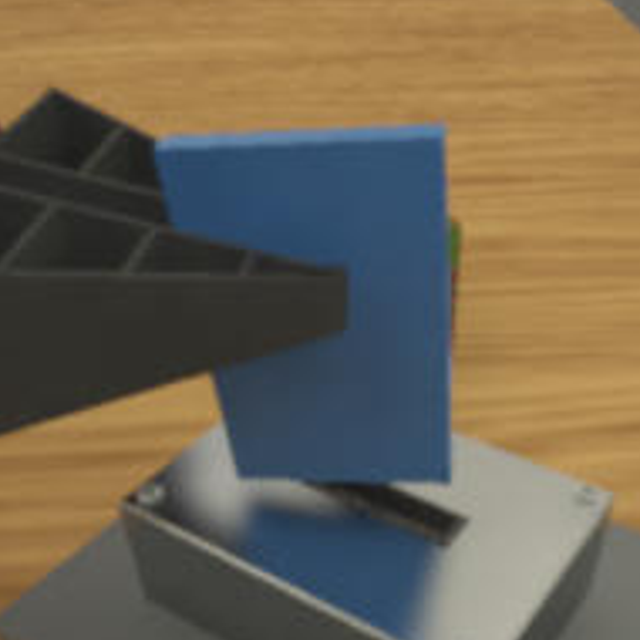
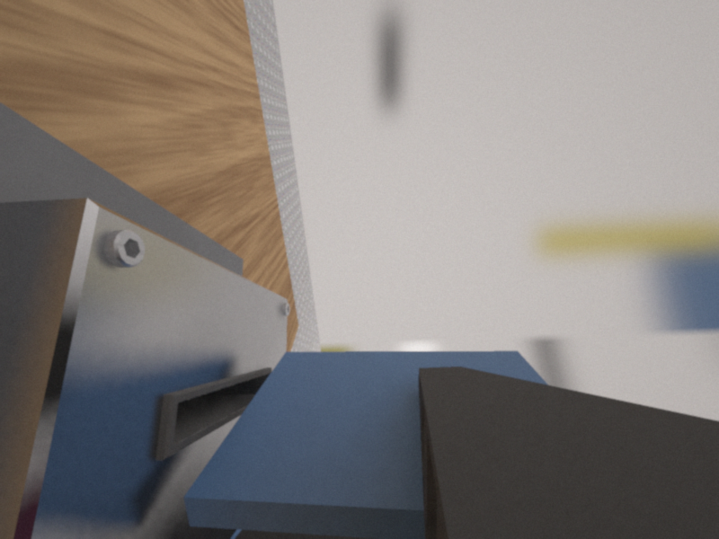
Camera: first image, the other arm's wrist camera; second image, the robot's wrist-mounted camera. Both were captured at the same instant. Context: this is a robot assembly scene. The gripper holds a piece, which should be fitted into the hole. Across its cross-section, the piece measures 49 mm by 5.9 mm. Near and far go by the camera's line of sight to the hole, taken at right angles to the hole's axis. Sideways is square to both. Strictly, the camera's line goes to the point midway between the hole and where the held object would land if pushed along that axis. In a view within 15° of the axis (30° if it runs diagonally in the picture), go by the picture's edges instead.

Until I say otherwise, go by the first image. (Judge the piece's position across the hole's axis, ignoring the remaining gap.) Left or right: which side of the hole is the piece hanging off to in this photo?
left

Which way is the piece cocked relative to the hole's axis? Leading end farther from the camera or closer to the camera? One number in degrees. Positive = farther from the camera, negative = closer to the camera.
-1

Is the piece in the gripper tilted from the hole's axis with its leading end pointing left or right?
right

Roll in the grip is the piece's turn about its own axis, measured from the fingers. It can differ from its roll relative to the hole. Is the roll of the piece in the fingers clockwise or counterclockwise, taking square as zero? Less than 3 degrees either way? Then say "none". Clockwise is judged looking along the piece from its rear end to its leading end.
none

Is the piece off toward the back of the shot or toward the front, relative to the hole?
Toward the front

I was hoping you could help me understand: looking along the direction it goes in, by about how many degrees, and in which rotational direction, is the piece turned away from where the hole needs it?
26° counterclockwise

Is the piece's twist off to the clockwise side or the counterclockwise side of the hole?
counterclockwise
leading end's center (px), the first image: (344, 474)
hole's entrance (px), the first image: (359, 486)
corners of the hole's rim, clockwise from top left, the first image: (266, 456), (283, 442), (459, 518), (444, 535)
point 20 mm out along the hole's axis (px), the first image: (357, 416)
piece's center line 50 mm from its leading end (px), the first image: (315, 265)
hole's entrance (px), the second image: (238, 397)
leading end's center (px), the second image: (252, 410)
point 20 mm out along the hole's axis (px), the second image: (315, 394)
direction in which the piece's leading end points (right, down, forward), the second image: [-0.99, 0.03, 0.11]
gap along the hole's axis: 4.7 mm
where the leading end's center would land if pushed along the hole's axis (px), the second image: (233, 411)
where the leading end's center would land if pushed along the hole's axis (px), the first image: (344, 489)

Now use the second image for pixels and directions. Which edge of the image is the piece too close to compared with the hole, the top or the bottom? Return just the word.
bottom

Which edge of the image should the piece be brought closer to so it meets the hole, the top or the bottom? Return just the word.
top
